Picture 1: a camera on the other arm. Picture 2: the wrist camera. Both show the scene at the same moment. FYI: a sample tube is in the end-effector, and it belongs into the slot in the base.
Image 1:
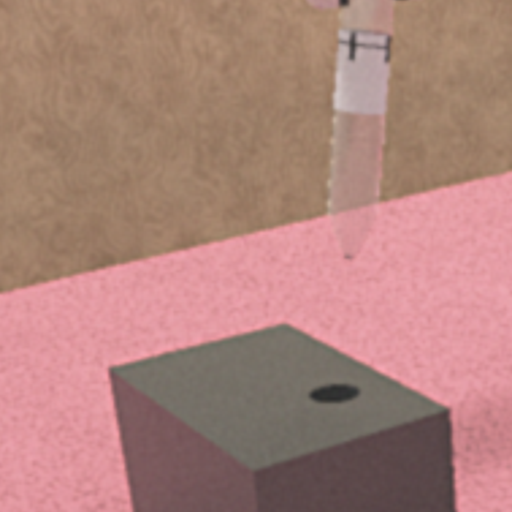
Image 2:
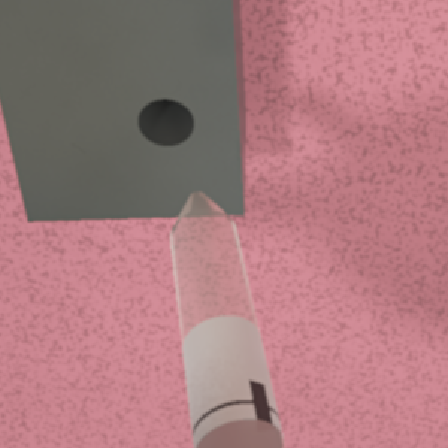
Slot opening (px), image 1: [334, 393]
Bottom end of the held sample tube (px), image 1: [349, 258]
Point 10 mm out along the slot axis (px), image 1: [330, 355]
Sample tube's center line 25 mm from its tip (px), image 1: [356, 152]
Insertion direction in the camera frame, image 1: [0.03, 0.90, 0.44]
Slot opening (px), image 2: [166, 123]
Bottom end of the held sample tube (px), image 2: [197, 197]
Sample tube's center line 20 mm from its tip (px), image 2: [210, 274]
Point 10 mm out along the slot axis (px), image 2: [161, 148]
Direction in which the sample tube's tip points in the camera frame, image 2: [-0.17, -0.51, 0.85]
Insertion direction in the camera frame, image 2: [0.00, -0.50, 0.87]
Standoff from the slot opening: 32 mm
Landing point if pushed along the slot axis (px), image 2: [206, 109]
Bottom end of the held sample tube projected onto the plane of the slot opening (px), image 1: [360, 380]
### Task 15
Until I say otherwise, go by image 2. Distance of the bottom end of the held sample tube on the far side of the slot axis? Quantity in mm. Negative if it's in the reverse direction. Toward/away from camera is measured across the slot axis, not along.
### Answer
-5
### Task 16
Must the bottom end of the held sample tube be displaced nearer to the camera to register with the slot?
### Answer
No
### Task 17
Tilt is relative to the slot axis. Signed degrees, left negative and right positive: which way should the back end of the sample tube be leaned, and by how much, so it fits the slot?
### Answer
-10°
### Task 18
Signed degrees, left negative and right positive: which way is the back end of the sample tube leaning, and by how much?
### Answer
+10°
